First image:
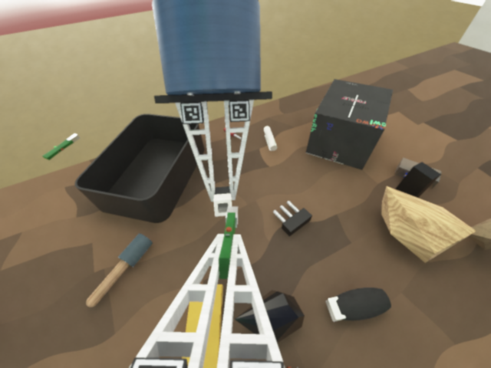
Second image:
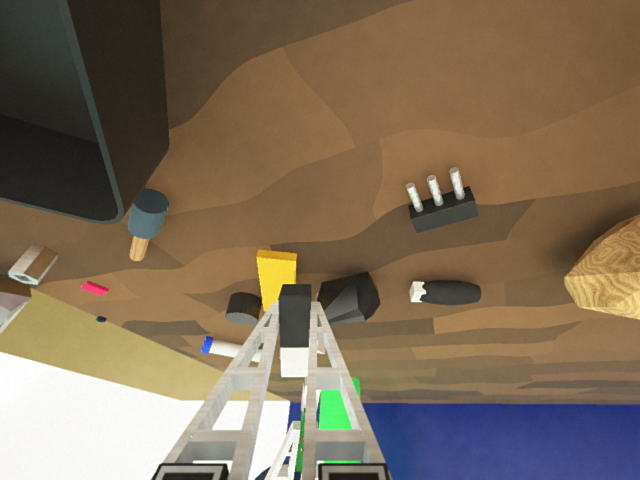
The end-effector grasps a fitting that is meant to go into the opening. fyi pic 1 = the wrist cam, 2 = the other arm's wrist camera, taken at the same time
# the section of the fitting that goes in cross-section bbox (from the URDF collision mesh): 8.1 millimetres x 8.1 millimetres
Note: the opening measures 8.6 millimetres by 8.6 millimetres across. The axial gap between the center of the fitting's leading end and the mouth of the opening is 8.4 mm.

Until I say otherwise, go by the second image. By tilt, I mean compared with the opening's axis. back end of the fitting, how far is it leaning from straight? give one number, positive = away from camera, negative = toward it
+7°
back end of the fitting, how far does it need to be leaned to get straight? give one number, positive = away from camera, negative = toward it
-7°
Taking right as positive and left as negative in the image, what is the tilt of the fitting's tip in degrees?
7°
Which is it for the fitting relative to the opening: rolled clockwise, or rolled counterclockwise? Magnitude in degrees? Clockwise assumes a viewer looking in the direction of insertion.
Clockwise, 3°
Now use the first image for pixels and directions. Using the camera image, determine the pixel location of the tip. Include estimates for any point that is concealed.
(233, 210)
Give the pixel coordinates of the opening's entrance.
(223, 207)
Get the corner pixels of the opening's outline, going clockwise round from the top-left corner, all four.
(217, 203), (227, 202), (228, 212), (218, 213)
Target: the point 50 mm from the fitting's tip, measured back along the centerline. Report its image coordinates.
(227, 250)
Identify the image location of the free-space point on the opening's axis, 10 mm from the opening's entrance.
(223, 212)
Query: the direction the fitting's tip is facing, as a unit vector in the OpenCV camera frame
[0.02, -0.36, 0.93]
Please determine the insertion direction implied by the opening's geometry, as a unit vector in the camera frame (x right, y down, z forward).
[-0.10, -0.24, 0.97]
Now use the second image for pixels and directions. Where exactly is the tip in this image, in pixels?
(312, 380)
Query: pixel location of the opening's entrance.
(297, 367)
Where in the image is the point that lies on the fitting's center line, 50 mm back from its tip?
(302, 442)
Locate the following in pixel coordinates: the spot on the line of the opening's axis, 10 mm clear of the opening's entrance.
(297, 383)
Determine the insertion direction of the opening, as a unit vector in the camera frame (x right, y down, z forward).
[0.00, -0.97, -0.26]
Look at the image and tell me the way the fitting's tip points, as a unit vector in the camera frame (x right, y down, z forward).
[0.13, -0.92, -0.37]
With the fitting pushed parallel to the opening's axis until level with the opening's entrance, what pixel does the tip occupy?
(312, 366)
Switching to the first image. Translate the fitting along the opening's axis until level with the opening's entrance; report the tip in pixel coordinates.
(232, 207)
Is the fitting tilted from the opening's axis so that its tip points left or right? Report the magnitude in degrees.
Right, 7°
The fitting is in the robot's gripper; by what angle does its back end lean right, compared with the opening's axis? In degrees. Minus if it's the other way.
-7
